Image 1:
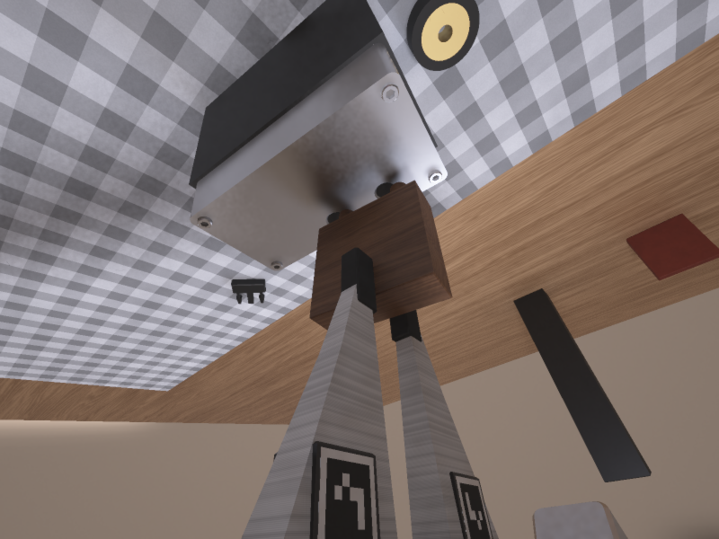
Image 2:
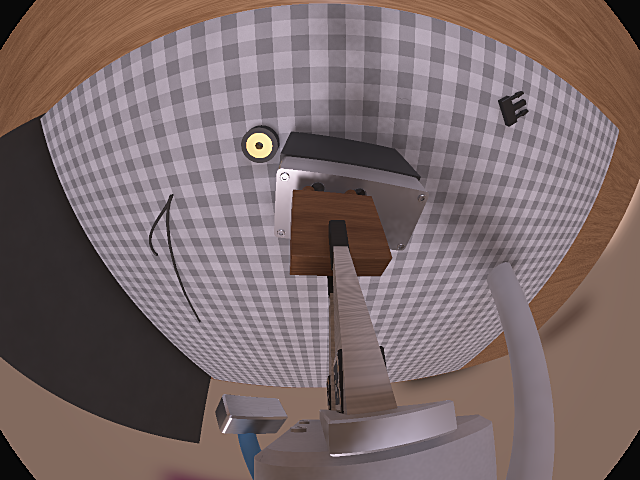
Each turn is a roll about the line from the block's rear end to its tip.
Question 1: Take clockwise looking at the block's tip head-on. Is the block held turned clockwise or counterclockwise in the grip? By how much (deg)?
Counterclockwise, 8°
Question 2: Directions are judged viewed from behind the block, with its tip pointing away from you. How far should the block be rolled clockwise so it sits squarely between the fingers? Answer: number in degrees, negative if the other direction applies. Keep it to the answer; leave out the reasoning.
-8
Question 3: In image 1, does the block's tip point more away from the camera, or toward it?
Away
